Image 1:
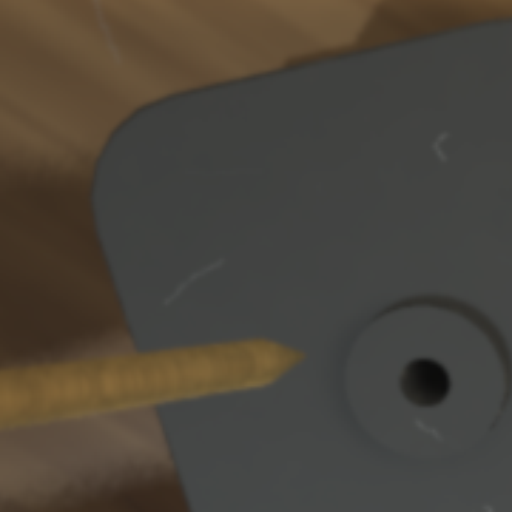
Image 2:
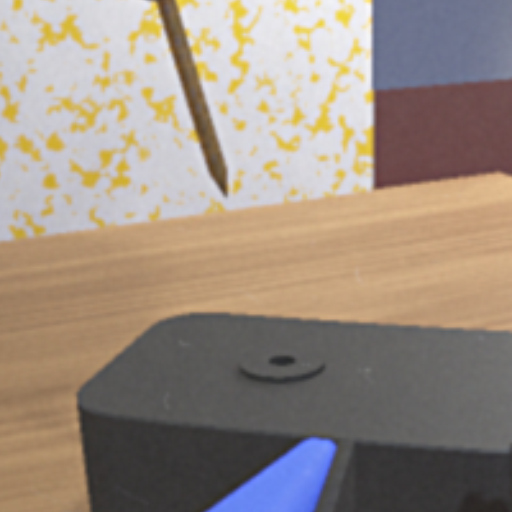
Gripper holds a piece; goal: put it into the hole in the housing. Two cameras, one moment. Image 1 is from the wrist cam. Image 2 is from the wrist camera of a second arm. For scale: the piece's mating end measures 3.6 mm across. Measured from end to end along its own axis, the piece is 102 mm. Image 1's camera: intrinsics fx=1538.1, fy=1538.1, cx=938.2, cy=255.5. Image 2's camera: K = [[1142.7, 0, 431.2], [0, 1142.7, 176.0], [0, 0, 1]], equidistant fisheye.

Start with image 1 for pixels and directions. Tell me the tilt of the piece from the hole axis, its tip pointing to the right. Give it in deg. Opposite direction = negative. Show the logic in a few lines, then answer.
Tip at [302, 355]
20 mm back along its center line: [125, 381]
If it were straight, that would be at [194, 425]
The difference has a component of 70.1 px to the left
At about 14.97 px/mm, that's 70.1 / 14.97 = 4.7 mm
Its tail end leans asin(4.7 / 20) = 14° that way, so its tip points to the right
Answer: +14

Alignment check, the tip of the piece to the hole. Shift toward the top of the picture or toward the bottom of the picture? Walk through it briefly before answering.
Tip at [302, 355], hole at [425, 382]
Gap along the axis ≈ 30.3 mm
Pushed straight in, it lands at [414, 283]
Its miss has a component of 99.3 px toward the top of the picture
Scale that way ≈ 9.7 px/mm
Offset = 99.3 / 9.7 = 10.2 mm
Answer: Down

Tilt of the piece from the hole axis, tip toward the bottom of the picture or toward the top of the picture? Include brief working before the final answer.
Tip at [302, 355]
20 mm back along its center line: [125, 381]
If it were straight, that would be at [194, 425]
The difference has a component of 41.9 px toward the top of the picture
At about 14.28 px/mm, that's 41.9 / 14.28 = 2.9 mm
Its tail end leans asin(2.9 / 20) = 8° that way, so its tip points toward the bottom of the picture
Answer: Down
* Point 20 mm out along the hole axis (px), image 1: [359, 440]
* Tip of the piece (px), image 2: [226, 197]
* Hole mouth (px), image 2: [282, 360]
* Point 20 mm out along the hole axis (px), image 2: [278, 257]
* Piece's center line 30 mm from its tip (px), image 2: [178, 42]
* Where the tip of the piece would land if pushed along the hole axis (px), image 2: [234, 352]
